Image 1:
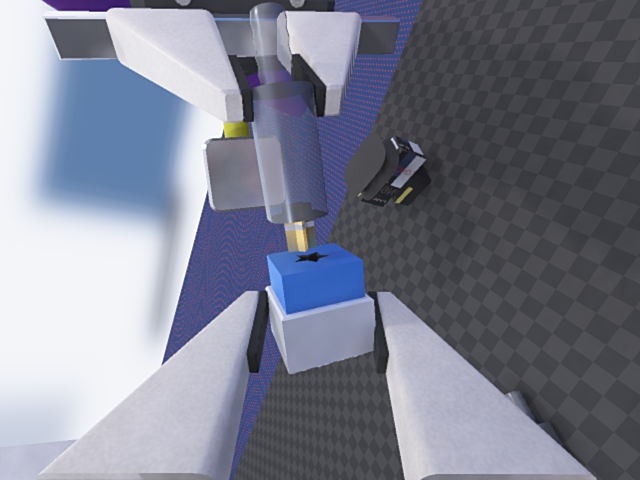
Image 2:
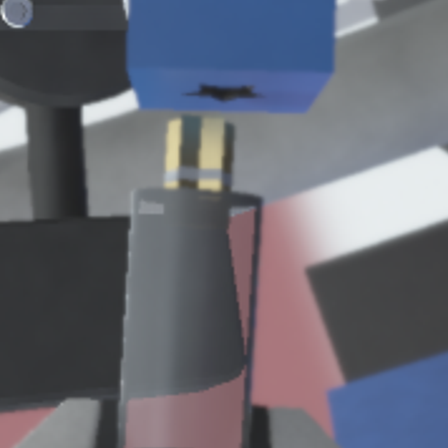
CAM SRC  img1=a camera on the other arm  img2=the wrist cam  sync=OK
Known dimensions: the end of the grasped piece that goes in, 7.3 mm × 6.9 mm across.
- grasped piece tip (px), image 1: (301, 248)
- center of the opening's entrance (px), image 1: (311, 257)
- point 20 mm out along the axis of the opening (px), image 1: (302, 178)
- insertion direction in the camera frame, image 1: [0.10, 0.97, 0.23]
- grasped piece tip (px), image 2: (202, 120)
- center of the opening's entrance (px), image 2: (225, 93)
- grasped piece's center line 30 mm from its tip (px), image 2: (185, 398)
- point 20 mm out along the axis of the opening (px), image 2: (218, 280)
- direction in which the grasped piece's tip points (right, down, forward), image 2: [0.06, -1.00, -0.01]
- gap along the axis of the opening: 2.8 mm
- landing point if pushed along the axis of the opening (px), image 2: (203, 94)
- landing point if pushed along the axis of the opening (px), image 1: (303, 259)
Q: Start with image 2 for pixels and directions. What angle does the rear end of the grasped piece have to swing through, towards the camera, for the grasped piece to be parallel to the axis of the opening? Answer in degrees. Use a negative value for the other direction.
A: -0.8
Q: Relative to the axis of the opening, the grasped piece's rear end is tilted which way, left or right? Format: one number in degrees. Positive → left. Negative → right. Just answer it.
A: 1.4
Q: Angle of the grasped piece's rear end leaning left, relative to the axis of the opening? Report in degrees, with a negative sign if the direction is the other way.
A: 1.4
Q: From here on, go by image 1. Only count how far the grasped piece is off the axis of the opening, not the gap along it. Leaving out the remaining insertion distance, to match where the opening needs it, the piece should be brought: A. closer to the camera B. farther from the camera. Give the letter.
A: B
